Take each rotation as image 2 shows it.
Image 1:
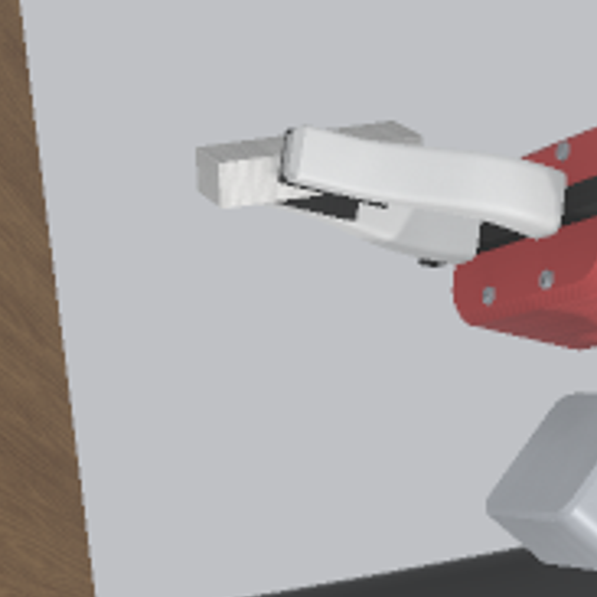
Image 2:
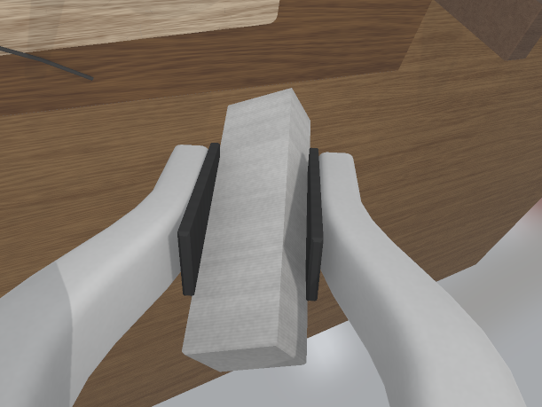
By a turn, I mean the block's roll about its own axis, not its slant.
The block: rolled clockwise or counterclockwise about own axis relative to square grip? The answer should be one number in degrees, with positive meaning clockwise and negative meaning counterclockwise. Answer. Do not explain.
-25
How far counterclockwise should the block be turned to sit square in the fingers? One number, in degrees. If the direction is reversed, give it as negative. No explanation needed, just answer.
-25
